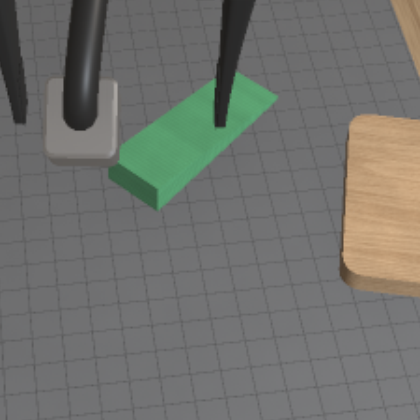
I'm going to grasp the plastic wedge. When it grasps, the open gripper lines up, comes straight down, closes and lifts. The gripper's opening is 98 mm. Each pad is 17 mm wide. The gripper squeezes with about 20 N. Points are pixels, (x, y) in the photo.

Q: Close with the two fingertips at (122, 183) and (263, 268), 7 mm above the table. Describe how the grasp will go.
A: A finger hits the plastic wedge on the way in.
